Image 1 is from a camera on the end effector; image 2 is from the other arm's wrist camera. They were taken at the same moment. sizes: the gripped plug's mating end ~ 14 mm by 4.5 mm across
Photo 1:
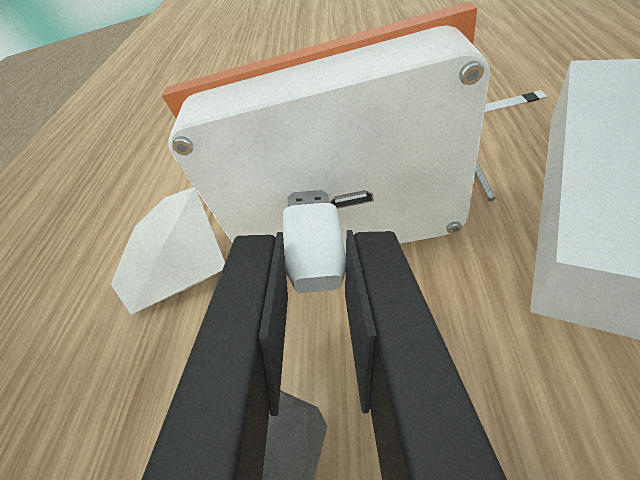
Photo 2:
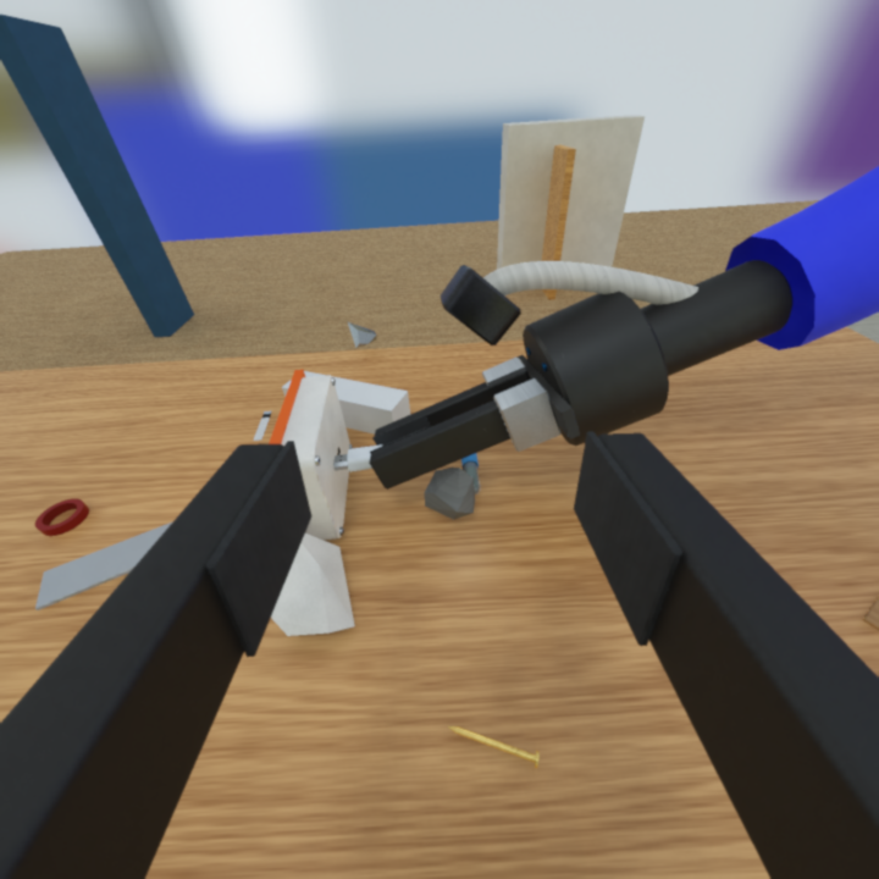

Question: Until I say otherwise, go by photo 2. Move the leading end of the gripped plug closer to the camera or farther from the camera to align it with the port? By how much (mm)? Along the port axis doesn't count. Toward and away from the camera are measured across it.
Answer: farther, 14.9 mm

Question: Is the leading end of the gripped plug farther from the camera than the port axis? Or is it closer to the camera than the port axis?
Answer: closer

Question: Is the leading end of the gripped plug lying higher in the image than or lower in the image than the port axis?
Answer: lower

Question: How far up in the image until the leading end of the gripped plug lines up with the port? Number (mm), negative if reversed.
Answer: 4.4

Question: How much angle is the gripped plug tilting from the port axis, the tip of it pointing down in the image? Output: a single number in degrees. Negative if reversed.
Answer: 2

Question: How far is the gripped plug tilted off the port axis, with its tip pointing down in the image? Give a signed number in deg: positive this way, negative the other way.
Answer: 2

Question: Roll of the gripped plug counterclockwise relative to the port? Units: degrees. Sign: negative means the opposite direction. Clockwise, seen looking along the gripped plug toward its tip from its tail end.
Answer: -13

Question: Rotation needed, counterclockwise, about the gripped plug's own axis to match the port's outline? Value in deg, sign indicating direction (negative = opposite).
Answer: 13

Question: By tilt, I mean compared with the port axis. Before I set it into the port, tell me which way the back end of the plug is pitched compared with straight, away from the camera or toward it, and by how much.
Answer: Away from the camera by 2°

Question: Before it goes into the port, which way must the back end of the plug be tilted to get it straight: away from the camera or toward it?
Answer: The back end must be tilted 2° toward the camera.

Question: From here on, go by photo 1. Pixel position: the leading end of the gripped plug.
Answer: (307, 195)

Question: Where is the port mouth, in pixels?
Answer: (350, 199)

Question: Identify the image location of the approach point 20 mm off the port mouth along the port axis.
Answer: (358, 243)

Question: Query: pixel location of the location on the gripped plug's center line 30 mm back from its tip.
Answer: (316, 265)

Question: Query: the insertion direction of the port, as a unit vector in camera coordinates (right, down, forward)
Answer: [-0.05, -0.75, 0.65]

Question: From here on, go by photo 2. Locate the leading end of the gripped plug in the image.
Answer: (334, 462)

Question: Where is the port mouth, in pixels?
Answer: (338, 455)

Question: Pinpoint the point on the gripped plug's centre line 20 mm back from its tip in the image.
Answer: (366, 458)

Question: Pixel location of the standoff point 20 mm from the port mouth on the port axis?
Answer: (367, 452)

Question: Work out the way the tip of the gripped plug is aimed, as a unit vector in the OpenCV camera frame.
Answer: [-0.99, 0.13, -0.08]

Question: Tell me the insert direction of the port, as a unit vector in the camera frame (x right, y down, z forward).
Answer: [-0.99, 0.10, -0.04]

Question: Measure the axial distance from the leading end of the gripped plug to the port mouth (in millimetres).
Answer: 0.5 mm

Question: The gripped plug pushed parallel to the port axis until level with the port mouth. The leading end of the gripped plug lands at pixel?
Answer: (334, 462)

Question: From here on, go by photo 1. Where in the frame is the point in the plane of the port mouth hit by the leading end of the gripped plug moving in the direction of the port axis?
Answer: (307, 194)
